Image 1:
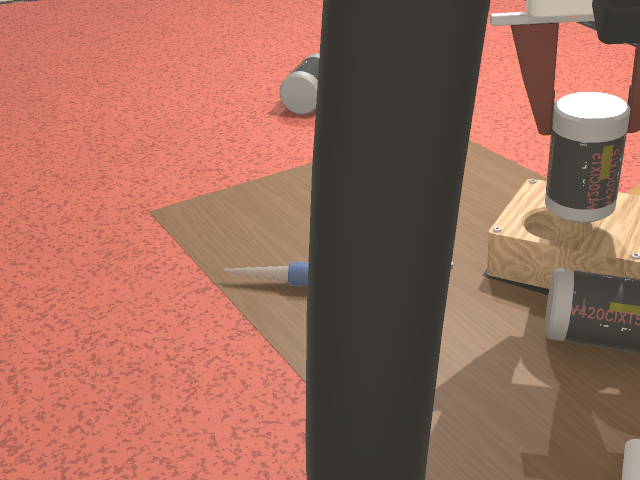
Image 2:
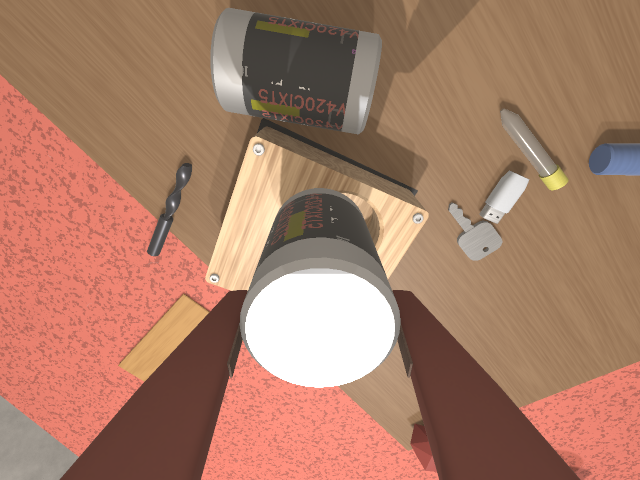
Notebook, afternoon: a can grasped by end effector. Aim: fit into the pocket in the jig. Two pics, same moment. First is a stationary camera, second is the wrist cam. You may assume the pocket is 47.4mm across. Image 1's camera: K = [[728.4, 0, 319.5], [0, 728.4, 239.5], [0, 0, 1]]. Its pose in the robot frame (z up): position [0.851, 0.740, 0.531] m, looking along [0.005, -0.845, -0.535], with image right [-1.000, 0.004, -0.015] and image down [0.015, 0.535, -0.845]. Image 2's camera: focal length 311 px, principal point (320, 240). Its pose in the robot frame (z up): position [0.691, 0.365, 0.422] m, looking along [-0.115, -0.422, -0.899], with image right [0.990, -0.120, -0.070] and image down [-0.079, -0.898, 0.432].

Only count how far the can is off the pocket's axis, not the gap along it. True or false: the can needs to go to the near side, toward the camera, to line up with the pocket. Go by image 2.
False

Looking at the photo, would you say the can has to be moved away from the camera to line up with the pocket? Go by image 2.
Yes

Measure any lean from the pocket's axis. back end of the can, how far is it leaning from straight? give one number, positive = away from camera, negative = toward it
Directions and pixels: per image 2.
-3.5°

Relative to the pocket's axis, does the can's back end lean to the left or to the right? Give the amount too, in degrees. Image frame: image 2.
Right, 0.4°

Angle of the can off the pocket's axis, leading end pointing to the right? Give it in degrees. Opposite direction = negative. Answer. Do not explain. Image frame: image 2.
-0.4
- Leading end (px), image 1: (579, 206)
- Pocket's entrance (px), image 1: (558, 223)
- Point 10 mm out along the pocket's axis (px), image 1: (559, 210)
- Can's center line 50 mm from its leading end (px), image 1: (587, 140)
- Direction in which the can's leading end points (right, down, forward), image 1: [0.09, 0.83, 0.55]
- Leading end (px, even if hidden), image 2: (319, 231)
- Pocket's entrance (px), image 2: (338, 233)
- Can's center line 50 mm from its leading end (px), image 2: (319, 285)
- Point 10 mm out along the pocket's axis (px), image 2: (340, 241)
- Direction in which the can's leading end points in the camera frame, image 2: [0.00, -0.41, 0.91]
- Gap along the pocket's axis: 18.9 mm
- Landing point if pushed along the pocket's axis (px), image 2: (319, 217)
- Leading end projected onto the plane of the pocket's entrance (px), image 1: (576, 229)

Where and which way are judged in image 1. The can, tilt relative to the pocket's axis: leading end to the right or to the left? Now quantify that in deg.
Left, 0.6°
